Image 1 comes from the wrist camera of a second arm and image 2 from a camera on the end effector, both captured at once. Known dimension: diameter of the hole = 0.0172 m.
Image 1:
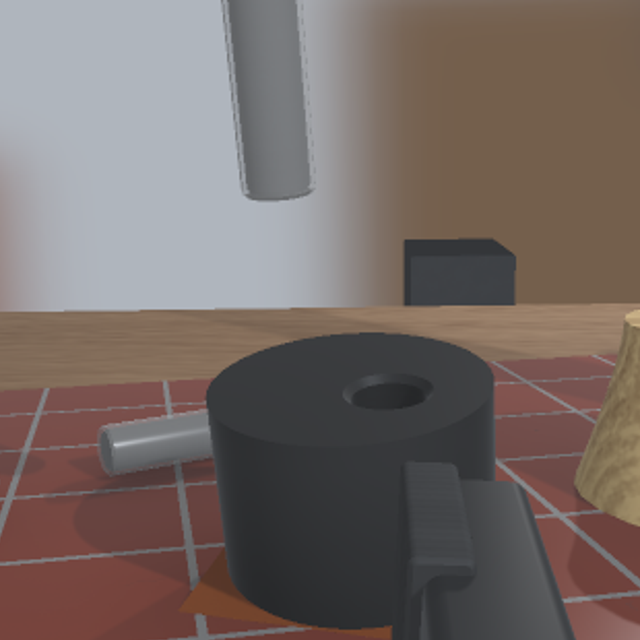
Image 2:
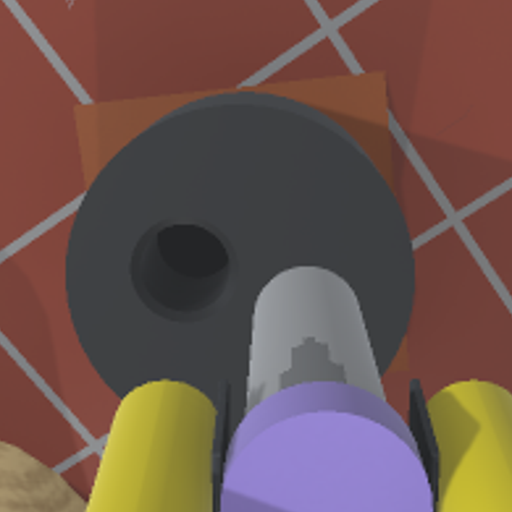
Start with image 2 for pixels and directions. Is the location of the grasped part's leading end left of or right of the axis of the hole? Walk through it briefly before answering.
Tip at (306, 317), hole at (184, 270)
Gap along the axis ≈ 44.9 mm
Pushed straight in, it lands at (301, 262)
Its miss has a component of 117.1 px right
Scale that way ≈ 5.27 px/mm
Offset = 117.1 / 5.27 = 22.2 mm
Answer: right

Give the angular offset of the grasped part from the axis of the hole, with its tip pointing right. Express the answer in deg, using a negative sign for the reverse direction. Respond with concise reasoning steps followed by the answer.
Tip at (306, 317)
50 mm back along its center line: (316, 418)
If it were straight, that would be at (316, 418)
The difference has a component of 0.0 px right
At about 8.77 px/mm, that's 0.0 / 8.77 = 0.0 mm
Its rear end leans asin(0.0 / 50) = 0° that way
Answer: 0

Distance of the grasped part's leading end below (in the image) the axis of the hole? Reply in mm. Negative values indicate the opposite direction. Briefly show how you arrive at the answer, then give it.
Tip at (306, 317), hole at (184, 270)
Gap along the axis ≈ 44.9 mm
Pushed straight in, it lands at (301, 262)
Its miss has a component of 7.8 px up in the image
Scale that way ≈ 5.17 px/mm
Offset = 7.8 / 5.17 = 1.5 mm
Answer: -1.5
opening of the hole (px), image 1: (388, 390)
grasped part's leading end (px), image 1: (279, 193)
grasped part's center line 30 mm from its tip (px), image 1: (266, 47)
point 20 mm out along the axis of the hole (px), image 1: (383, 306)
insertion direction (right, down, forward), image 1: [0.07, 0.92, 0.39]
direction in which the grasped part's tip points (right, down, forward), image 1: [0.07, 0.92, 0.39]
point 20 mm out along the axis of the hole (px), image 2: (176, 292)
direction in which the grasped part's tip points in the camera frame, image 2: [0.00, -0.28, 0.96]
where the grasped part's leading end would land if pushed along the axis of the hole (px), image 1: (296, 384)

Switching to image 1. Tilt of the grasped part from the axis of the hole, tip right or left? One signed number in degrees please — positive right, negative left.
0
